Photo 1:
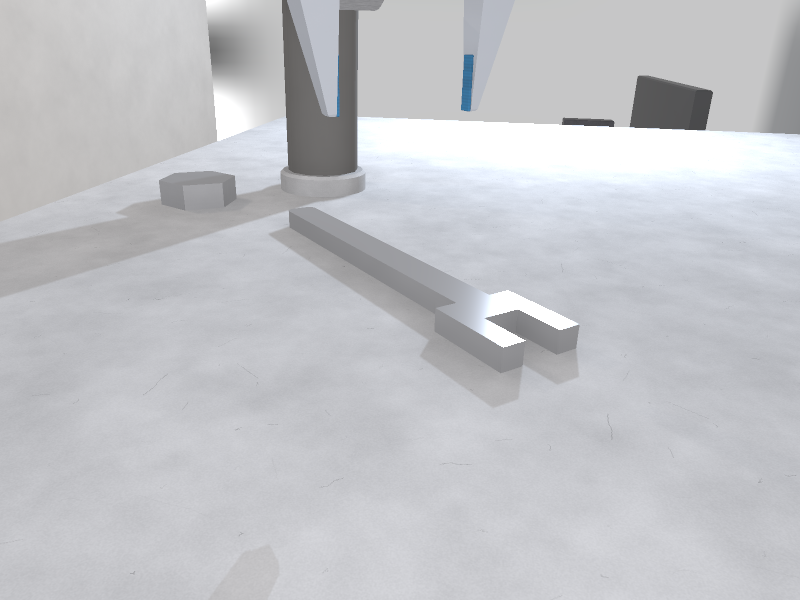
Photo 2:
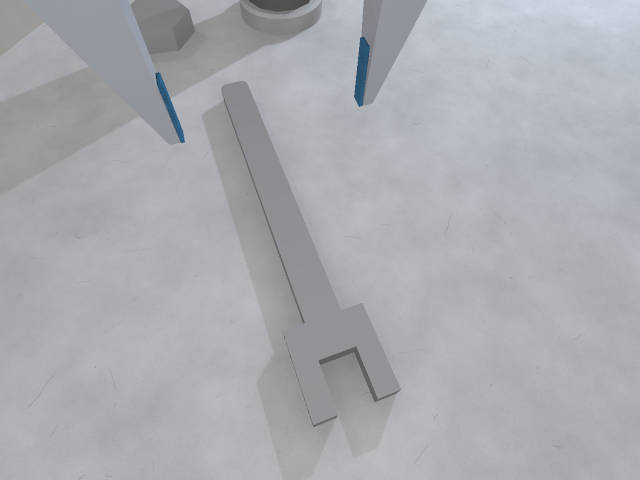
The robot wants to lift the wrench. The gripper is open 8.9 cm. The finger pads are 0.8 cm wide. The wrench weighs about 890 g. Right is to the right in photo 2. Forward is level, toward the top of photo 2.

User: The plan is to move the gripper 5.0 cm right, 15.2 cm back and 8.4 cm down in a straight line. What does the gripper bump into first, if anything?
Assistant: Nothing
